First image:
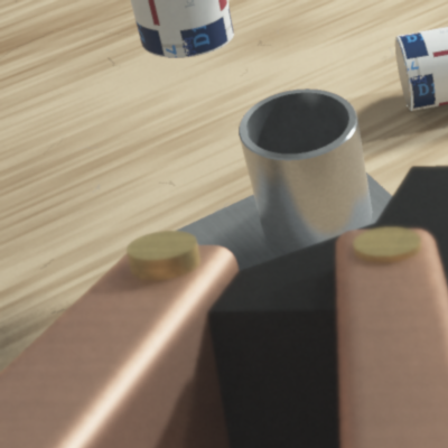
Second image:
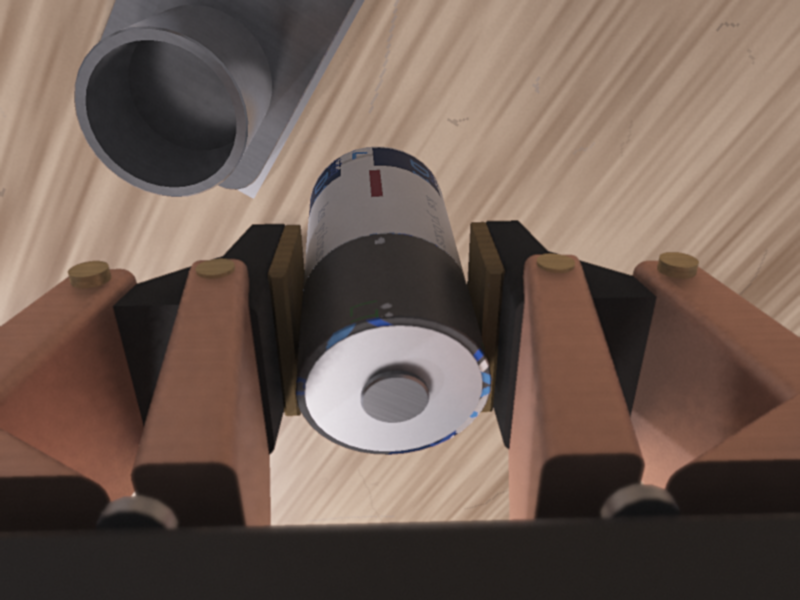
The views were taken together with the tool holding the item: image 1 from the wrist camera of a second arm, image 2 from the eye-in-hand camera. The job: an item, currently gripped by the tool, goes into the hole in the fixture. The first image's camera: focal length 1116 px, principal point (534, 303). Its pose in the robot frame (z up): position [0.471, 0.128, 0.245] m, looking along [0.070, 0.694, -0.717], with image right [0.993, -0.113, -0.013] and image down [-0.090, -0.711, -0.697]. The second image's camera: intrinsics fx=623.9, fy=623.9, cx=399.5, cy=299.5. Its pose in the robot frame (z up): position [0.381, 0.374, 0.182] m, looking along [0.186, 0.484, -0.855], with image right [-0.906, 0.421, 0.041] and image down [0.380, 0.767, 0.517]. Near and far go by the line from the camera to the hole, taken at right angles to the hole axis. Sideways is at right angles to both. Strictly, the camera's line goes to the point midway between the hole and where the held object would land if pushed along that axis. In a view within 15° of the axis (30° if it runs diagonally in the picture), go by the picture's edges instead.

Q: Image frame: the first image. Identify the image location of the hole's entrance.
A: (298, 122)

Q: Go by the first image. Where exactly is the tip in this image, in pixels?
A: (188, 38)

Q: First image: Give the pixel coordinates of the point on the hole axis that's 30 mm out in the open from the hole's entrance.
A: (278, 27)

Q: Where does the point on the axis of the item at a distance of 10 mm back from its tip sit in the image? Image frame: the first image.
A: (180, 5)

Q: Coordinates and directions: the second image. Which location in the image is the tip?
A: (376, 208)

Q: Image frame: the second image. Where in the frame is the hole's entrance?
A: (162, 118)

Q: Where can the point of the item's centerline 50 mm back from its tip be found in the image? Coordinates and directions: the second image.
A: (394, 393)

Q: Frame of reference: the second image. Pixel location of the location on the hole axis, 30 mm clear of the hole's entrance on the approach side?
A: (106, 170)

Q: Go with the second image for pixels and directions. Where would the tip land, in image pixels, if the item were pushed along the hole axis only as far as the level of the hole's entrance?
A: (376, 189)

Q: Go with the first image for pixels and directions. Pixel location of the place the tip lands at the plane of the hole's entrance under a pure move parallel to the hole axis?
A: (195, 67)

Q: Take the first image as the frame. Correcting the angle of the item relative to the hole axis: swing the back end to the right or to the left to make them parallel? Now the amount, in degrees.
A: Left, 2.1 deg

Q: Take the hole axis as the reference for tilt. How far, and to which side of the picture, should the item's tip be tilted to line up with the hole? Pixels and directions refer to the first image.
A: 2.1° to the right

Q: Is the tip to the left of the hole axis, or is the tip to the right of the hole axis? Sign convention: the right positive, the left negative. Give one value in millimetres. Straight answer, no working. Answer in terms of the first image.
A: -24

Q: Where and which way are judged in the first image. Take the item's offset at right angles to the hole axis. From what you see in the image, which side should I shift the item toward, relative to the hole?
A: The right

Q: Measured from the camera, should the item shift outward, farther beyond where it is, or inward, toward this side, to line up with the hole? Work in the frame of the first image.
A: Inward

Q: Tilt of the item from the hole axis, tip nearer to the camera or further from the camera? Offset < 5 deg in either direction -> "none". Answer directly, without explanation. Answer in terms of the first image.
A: Nearer

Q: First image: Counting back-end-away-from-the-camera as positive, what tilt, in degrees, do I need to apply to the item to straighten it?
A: -6.5 degrees

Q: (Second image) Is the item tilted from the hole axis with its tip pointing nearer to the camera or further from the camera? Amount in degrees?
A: Nearer, 4.8 deg

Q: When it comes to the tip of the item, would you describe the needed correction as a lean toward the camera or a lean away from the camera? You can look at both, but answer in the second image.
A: Away

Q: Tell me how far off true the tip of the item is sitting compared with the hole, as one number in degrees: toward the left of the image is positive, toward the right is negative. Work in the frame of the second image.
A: 4.8°

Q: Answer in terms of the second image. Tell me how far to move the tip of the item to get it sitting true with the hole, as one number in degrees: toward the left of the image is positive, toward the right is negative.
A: -4.8°
